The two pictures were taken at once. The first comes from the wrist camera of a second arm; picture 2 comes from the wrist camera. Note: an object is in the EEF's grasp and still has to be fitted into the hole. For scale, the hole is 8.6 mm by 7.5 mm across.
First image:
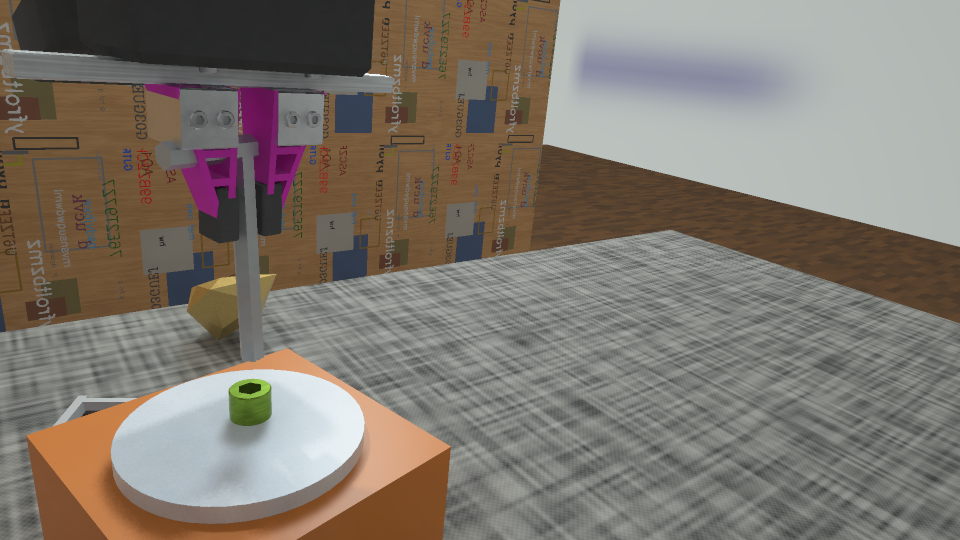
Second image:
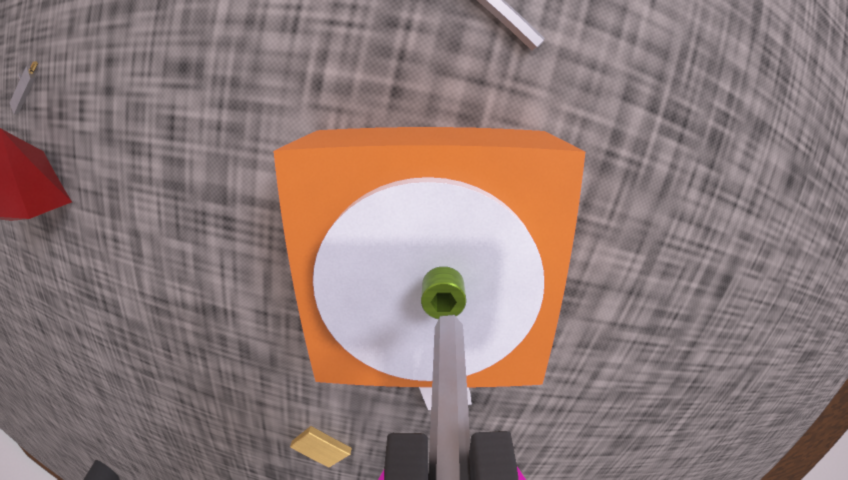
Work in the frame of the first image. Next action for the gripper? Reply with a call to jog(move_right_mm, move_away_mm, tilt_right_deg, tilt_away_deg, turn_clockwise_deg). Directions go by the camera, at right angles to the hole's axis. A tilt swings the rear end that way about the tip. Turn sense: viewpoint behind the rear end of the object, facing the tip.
jog(-1.1, -0.6, 1, 0, 8)

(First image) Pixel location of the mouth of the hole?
(250, 388)

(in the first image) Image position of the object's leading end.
(252, 357)

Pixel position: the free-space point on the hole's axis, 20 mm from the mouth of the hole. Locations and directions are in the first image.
(248, 338)

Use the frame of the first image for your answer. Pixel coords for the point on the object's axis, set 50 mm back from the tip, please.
(244, 222)

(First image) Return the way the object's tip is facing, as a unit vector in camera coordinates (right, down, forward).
[-0.07, 0.94, 0.33]

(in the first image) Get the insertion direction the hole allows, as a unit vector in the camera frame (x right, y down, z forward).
[-0.09, 0.94, 0.33]

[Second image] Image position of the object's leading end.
(448, 324)

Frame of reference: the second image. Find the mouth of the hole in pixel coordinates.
(443, 302)

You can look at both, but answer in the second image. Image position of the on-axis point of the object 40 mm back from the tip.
(449, 433)

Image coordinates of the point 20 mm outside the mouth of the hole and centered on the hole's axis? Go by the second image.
(444, 341)

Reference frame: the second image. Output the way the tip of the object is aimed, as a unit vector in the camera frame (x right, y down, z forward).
[0.04, -0.41, 0.91]

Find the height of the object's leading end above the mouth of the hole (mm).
12.0 mm

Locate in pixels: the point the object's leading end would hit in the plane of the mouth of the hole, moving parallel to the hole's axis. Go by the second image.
(447, 302)

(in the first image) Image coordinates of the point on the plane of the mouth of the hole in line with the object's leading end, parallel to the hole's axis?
(253, 387)

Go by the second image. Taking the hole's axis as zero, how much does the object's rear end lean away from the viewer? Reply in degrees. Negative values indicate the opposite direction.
-1

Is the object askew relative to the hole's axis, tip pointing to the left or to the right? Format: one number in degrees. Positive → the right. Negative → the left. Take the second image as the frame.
1
